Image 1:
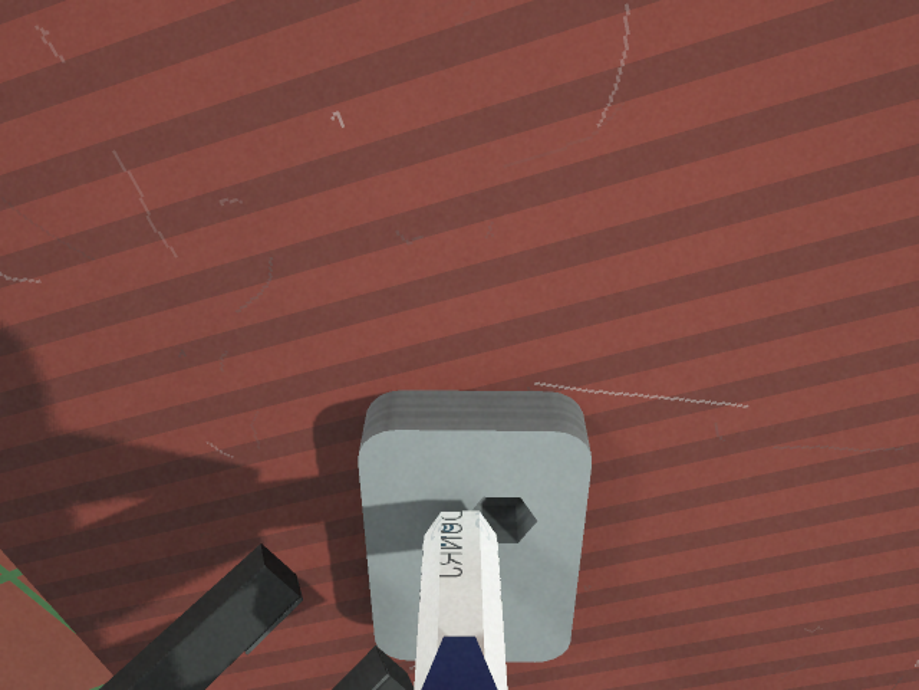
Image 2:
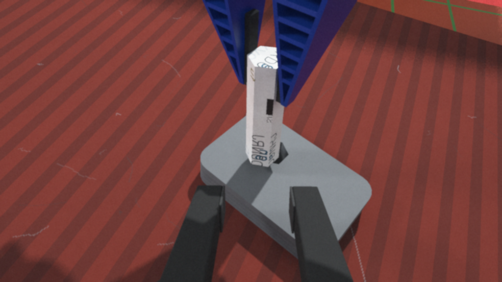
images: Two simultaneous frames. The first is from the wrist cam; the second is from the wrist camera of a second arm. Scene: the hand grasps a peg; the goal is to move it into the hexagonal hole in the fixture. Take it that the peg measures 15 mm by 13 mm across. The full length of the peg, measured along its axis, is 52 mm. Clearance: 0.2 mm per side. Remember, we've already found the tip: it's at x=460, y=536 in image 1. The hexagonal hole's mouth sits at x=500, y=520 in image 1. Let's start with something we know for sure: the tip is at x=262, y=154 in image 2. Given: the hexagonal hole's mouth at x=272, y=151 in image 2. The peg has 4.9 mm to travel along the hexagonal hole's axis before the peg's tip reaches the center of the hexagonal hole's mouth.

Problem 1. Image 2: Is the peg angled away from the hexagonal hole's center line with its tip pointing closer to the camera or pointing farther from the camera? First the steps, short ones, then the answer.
Tip at x=262, y=154
50 mm back along its center line: x=267, y=62
If it were straight, that would be at x=278, y=69
The difference has a component of 6.1 px farther from the camera
At about 1.81 px/mm, that's 6.1 / 1.81 = 3.4 mm
Its tail end leans asin(3.4 / 50) = 4° that way, so its tip points closer to the camera
=> Closer
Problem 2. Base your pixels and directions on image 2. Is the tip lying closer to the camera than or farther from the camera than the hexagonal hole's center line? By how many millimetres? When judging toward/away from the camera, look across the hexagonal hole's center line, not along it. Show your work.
Image 2: tip at x=262, y=154, hexagonal hole at x=272, y=151
Image 1: tip at x=460, y=536, hexagonal hole at x=500, y=520
Let g be the gap along the axis, d the offset away from image 2's camera, and s the offset to the right in image 2
s ≈ -4.4 mm
In image 2 it looks -2.6 mm out along the axis: 0.62 g + 0.78 d + 0.02 s = -2.6
In image 1 it looks 2.9 mm out along the axis: 0.71 g - 0.31 d + 0.63 s = 2.9
Solving: g = 4.9 mm, d = -7.1 mm
=> 7.1 mm closer
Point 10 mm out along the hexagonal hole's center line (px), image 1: x=502, y=557
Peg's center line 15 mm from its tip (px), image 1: x=460, y=589
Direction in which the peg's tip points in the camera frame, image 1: [0.00, -0.44, 0.90]
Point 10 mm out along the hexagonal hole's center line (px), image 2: x=275, y=138
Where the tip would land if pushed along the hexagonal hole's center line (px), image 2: x=260, y=161
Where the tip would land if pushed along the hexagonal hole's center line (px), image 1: x=460, y=518
